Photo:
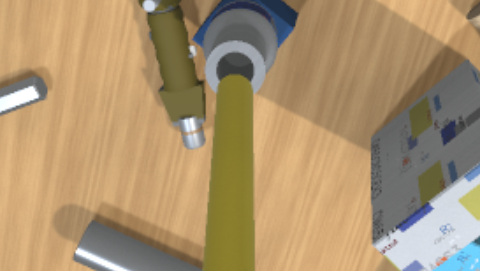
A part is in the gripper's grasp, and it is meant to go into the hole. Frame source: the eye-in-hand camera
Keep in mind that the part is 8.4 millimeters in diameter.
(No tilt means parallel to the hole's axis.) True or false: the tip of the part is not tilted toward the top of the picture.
False
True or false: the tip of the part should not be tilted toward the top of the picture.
True
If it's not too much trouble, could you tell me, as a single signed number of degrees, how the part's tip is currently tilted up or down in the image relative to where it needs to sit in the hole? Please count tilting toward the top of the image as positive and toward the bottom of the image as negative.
+13°
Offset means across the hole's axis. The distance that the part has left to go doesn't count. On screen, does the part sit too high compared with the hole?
No
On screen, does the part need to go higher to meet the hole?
Yes
